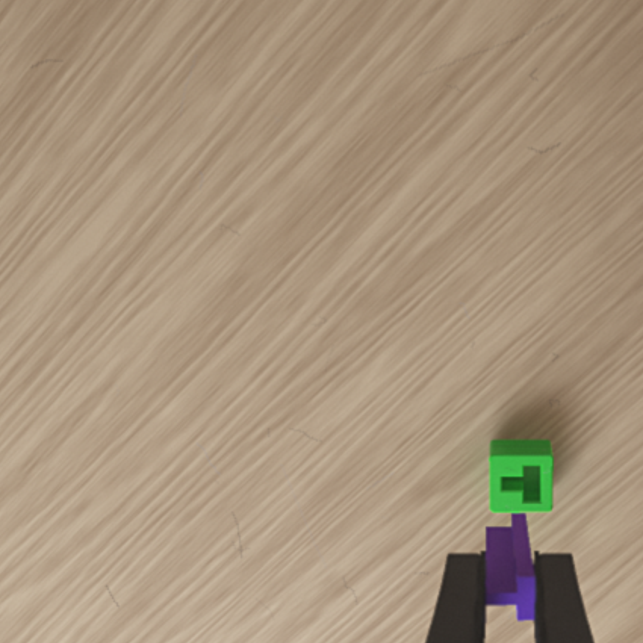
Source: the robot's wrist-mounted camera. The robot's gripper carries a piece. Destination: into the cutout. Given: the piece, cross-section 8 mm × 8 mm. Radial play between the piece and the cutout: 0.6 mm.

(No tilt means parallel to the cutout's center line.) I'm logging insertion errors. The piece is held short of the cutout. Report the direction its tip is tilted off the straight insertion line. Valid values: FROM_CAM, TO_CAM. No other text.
FROM_CAM

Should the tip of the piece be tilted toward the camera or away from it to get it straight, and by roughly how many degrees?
Toward the camera, 3°

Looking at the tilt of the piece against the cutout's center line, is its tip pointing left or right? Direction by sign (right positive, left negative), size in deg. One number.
-2

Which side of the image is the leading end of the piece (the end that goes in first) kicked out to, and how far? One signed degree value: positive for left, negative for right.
2°

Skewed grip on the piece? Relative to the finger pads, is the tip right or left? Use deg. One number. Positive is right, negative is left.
-2

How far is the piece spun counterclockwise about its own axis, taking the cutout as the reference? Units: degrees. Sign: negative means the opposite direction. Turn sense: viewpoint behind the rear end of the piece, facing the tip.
0
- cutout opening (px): x=521, y=484
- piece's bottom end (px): x=505, y=531
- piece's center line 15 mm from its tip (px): x=508, y=565
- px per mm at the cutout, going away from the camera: 4.0
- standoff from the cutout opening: 23.4 mm
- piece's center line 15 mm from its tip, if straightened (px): x=506, y=570
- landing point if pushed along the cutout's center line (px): x=505, y=484
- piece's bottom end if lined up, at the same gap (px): x=523, y=531
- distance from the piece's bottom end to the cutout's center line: 3.7 mm
